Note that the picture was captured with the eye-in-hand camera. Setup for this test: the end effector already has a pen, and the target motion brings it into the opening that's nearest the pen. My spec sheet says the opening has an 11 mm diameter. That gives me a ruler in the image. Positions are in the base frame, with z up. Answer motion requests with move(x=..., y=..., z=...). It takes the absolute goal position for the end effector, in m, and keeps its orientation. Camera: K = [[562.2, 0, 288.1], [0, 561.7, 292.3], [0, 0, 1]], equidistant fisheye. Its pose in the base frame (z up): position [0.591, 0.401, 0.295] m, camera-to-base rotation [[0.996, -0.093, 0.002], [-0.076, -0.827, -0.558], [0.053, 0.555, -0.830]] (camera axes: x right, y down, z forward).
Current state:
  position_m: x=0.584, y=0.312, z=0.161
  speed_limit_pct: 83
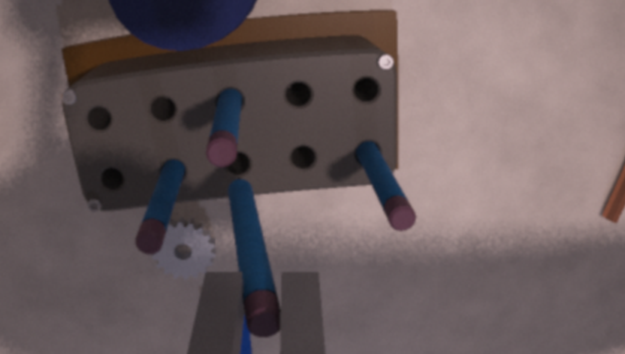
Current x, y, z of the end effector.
x=0.584, y=0.312, z=0.161
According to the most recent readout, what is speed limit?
83%
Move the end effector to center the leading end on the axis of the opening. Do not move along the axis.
move(x=0.583, y=0.313, z=0.161)
